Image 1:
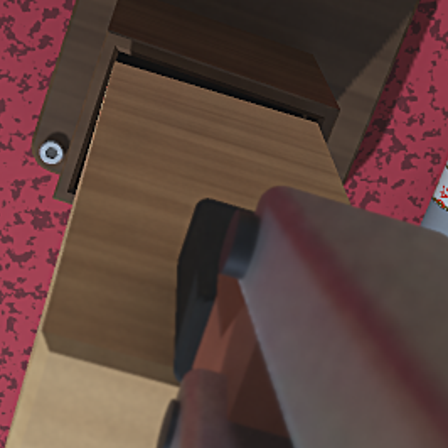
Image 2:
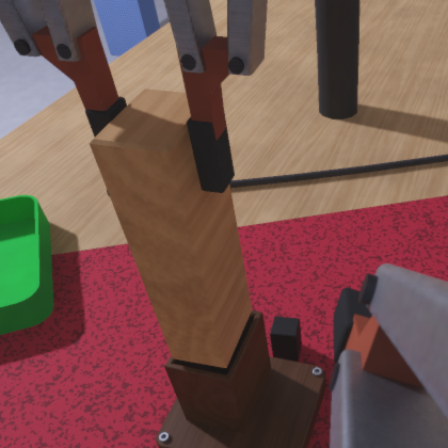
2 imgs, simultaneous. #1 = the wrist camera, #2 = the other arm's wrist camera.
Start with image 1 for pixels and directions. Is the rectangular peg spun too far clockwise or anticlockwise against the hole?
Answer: anticlockwise
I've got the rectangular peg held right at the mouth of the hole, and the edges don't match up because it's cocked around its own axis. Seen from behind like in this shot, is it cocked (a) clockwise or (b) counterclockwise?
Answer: b
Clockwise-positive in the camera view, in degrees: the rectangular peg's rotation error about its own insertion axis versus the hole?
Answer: -2°
